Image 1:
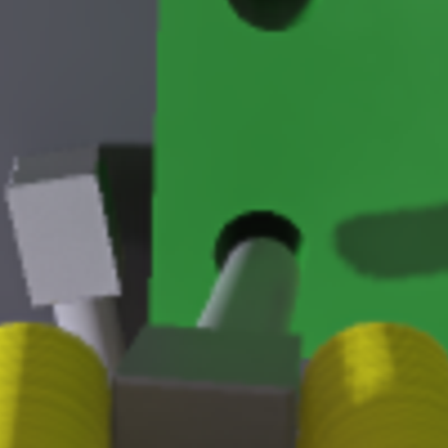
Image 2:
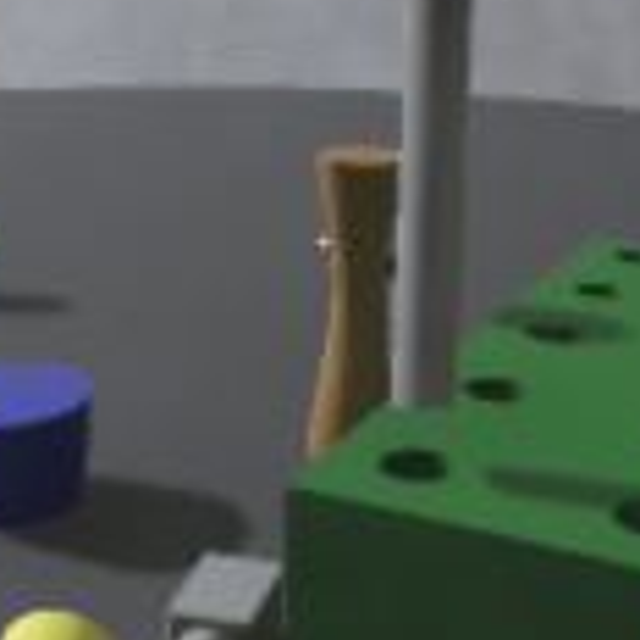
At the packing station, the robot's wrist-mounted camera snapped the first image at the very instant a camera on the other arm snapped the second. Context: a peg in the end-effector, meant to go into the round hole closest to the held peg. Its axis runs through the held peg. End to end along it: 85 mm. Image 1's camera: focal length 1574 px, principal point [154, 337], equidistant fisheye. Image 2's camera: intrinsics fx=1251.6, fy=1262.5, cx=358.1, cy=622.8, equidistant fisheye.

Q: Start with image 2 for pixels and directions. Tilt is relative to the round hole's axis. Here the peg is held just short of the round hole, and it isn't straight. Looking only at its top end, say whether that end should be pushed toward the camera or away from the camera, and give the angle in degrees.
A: Toward the camera, 15°
